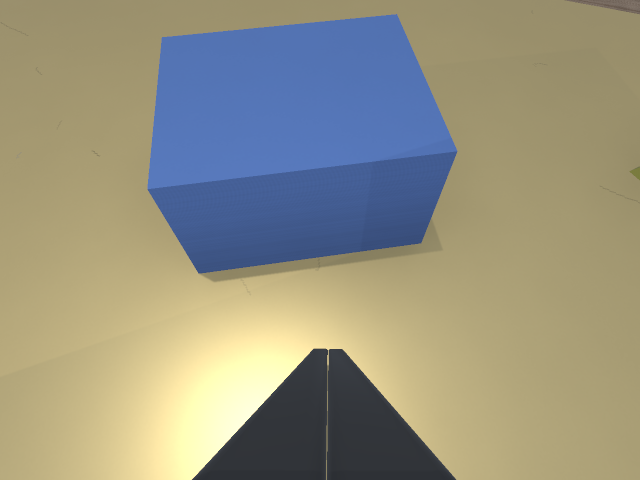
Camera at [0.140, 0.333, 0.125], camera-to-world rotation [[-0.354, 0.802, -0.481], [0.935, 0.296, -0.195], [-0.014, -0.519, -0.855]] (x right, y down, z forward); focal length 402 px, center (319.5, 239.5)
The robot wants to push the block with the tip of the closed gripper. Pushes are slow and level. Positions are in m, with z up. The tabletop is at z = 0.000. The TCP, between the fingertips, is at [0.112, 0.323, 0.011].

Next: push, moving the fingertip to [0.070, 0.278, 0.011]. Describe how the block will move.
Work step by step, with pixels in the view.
The push goes from [328, 359] to [248, 203].
In the view, it goes mostly up.
The center of mass is at [297, 144]. Projected to the push's height, it's at [299, 169].
The push's line passes left of the center of mass.
Pushing up, left of the center of mass, turns it clockwise.
Answer: It slides, and turns clockwise by about 20° (seen from above).
